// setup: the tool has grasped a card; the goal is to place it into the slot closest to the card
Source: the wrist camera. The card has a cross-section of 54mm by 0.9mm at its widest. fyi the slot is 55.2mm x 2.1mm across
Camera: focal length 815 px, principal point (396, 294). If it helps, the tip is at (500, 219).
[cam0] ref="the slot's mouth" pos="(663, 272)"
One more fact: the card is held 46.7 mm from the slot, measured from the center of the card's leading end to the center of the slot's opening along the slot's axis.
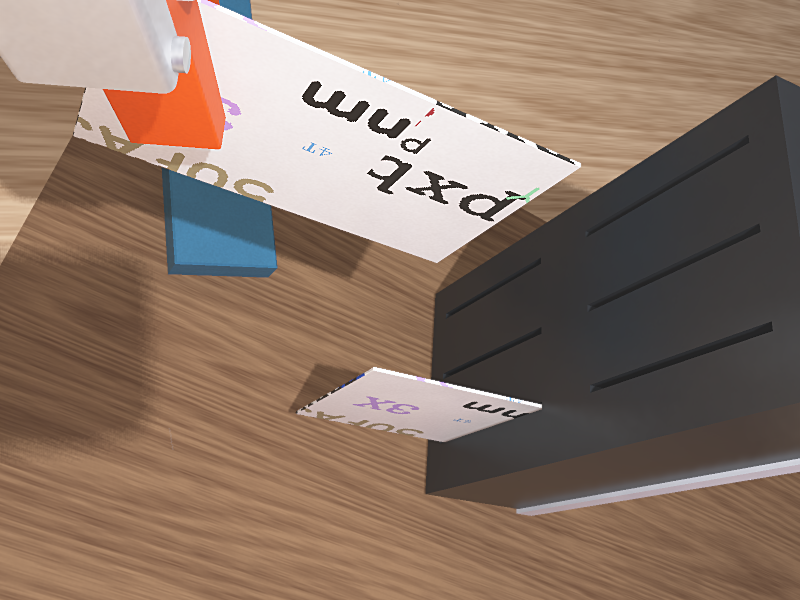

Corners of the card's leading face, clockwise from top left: (440, 258), (576, 166), (576, 170), (440, 261)
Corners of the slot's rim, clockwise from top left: (588, 304), (758, 223), (759, 232), (588, 311)
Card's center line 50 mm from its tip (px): (283, 136)
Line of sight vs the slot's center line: 49°
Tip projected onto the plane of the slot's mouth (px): (663, 273)
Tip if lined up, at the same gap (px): (500, 219)
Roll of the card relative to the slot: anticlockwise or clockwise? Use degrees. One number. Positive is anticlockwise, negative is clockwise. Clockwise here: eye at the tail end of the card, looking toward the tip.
-2
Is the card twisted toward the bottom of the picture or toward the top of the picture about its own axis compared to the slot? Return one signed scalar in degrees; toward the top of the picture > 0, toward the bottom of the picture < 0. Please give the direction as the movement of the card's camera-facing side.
-2
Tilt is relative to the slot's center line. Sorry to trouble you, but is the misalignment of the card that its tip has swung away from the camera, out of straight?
No
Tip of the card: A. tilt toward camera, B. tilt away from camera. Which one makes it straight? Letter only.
B
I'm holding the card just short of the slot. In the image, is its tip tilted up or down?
Down
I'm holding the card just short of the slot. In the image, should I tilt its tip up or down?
Up
